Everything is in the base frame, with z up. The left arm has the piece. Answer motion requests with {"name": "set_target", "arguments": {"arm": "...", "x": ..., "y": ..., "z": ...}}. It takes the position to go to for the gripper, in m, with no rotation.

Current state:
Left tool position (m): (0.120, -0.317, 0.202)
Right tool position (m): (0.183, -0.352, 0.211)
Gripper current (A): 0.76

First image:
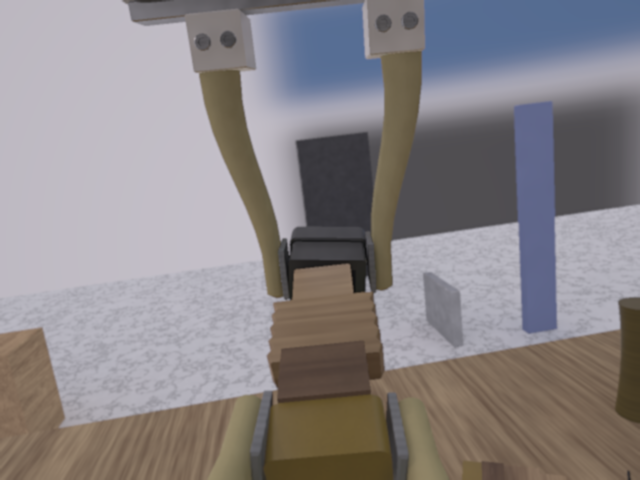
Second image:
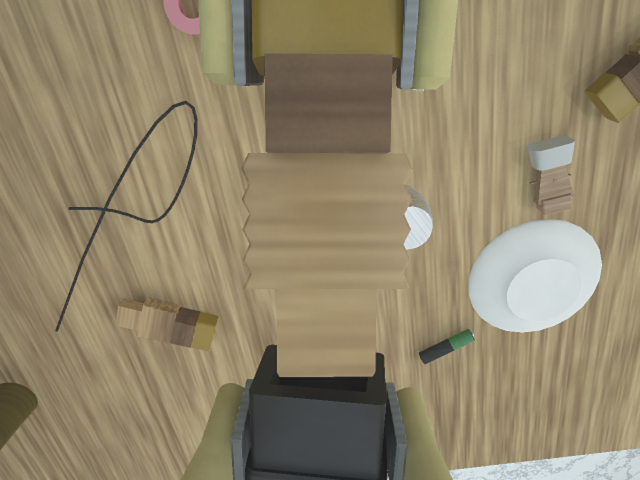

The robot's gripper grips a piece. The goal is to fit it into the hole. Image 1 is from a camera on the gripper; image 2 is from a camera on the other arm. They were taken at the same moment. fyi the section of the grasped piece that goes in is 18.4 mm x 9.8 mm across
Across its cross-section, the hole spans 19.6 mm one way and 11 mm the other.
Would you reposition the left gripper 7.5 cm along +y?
{"name": "set_target", "arguments": {"arm": "left", "x": 0.120, "y": -0.242, "z": 0.202}}
